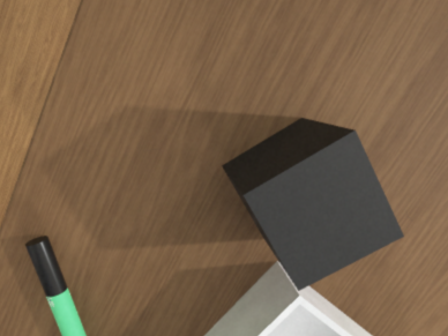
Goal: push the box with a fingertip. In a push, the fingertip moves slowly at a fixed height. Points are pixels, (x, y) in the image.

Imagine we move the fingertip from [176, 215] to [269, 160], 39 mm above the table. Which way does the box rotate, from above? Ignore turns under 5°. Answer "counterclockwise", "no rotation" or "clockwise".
clockwise
